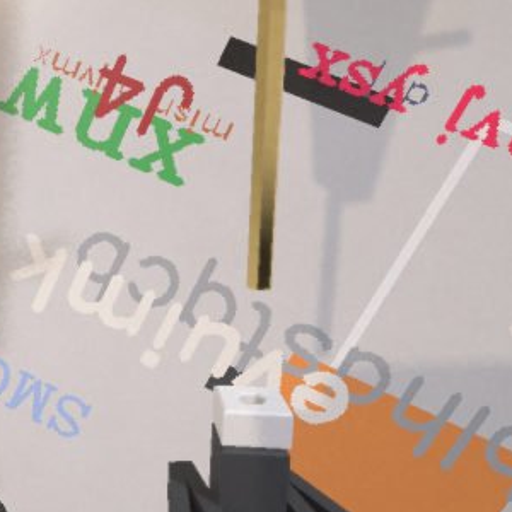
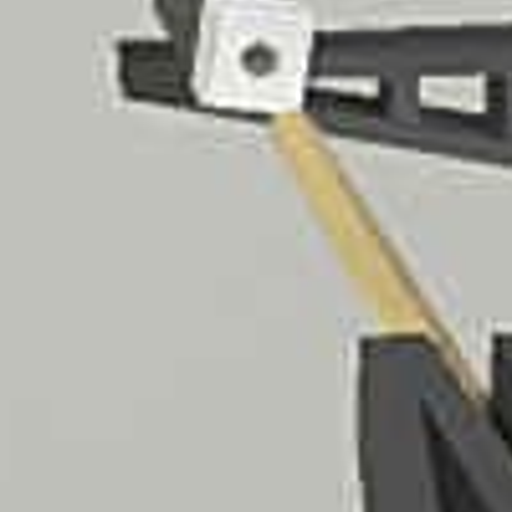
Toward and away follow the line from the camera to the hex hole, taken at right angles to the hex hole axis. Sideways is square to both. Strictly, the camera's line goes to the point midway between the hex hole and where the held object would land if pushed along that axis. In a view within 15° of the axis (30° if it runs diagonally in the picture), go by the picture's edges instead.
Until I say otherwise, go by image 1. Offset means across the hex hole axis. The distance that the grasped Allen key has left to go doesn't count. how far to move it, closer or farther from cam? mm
closer, 1.1 mm
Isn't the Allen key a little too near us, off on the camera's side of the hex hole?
No
